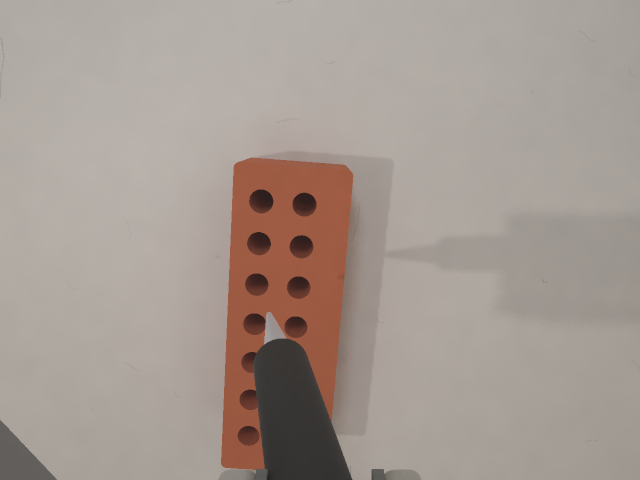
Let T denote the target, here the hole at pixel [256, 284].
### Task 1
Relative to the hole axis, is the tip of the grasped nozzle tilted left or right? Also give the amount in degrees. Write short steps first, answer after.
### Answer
Tip at (269, 314)
50 mm back along its center line: (284, 379)
If it were straight, that would be at (250, 381)
The difference has a component of 31.7 px right
At about 3.89 px/mm, that's 31.7 / 3.89 = 8.1 mm
Its rear end leans asin(8.1 / 50) = 9° that way, so its tip points left
Answer: Left, 9 degrees
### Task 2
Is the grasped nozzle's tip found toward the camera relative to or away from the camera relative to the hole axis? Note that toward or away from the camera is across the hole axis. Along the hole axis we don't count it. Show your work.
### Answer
Tip at (269, 314), hole at (256, 284)
Gap along the axis ≈ 48.0 mm
Pushed straight in, it lands at (279, 277)
Its miss has a component of 14.1 px toward the camera
Scale that way ≈ 2.18 px/mm
Offset = 14.1 / 2.18 = 6.5 mm
Answer: Toward
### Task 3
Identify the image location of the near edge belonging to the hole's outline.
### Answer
(260, 274)
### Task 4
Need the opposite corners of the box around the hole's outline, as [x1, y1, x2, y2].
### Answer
[245, 273, 268, 295]
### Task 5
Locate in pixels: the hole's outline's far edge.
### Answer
(253, 295)
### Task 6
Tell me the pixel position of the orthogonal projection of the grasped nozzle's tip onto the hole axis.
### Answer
(240, 323)
